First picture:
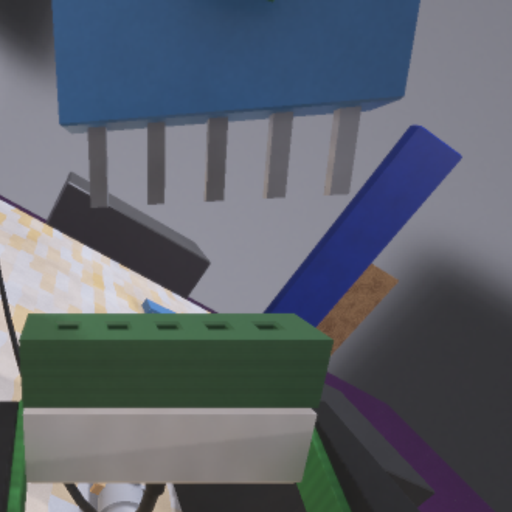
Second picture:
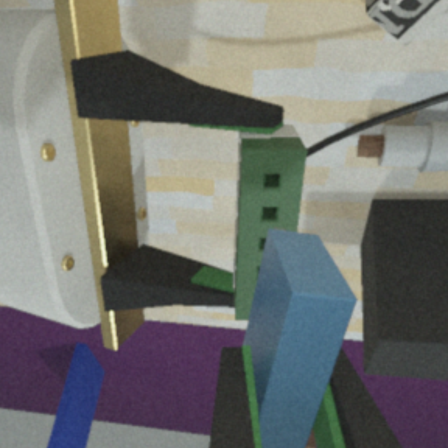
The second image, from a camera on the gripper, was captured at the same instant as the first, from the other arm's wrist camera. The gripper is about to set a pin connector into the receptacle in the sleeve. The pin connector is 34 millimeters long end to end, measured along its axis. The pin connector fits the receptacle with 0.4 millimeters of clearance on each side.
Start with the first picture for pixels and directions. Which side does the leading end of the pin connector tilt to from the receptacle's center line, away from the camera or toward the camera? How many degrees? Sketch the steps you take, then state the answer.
Leading end at (213, 201)
20 mm back along its center line: (221, 31)
If it were straight, that would be at (232, 28)
The difference has a component of 1.5 px away from the camera
At about 2.2 px/mm, that's 1.5 / 2.2 = 0.7 mm
Its back end leans asin(0.7 / 20) = 2° that way, so its leading end points toward the camera
Answer: Toward, 2 degrees
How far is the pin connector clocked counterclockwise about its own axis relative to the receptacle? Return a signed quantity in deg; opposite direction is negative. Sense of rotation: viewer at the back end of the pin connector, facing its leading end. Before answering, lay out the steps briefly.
Across its leading end, its midline runs from (91, 207) to (345, 194)
Matched to the receptacle, that would run from (90, 208) to (337, 194)
So it's rolled about 8° clockwise
Answer: -8
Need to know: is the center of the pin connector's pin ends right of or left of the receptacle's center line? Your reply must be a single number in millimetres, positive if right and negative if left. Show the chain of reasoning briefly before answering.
Leading end at (213, 201), receptacle at (167, 325)
Gap along the axis ≈ 18.8 mm
Pushed straight in, it lands at (199, 329)
Its miss has a component of 32.1 px right
Scale that way ≈ 6.48 px/mm
Offset = 32.1 / 6.48 = 5.0 mm
Answer: 5.0
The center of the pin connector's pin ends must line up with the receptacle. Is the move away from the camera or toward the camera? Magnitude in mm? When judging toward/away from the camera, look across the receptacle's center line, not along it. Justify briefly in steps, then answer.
The first picture: leading end at (213, 201), receptacle at (167, 325)
The second picture: leading end at (262, 301), receptacle at (267, 244)
Let g be the gap along the axis, d the offset away from the first picture's camera, and s the offset to the right in the first picture
s ≈ 5.0 mm
In the first picture it looks 17.6 mm out along the axis: 0.95 g + 0.3 d - 0.01 s = 17.6
In the second picture it looks -3.2 mm across the axis (right is positive): 0.89 d - 0.45 s = -3.2
Solving: g = 18.9 mm, d = -1.1 mm
Answer: Away, 1.1 mm
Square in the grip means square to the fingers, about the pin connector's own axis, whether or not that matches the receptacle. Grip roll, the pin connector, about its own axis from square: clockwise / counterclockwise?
Clockwise
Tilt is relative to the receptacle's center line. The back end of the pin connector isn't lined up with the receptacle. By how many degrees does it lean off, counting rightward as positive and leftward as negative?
-4°
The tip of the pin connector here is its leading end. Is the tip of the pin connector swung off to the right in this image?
Yes.
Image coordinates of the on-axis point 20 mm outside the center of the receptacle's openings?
(178, 191)
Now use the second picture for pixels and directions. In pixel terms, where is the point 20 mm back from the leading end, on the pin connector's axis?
(276, 355)
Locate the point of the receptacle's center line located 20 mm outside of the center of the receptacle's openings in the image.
(274, 286)
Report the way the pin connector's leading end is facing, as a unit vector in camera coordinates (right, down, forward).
[0.01, -0.50, 0.86]
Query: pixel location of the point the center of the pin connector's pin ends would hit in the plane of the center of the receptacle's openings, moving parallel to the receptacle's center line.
(257, 261)
